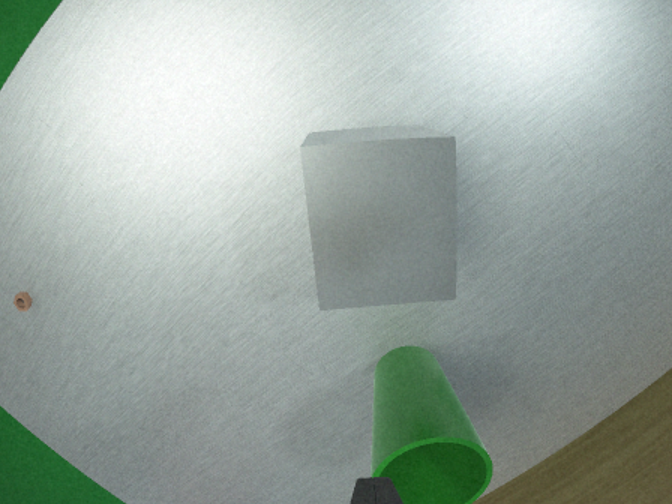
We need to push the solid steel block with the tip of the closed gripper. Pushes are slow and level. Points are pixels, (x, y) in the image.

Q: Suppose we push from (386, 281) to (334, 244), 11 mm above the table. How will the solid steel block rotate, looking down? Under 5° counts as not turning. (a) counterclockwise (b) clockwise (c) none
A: b
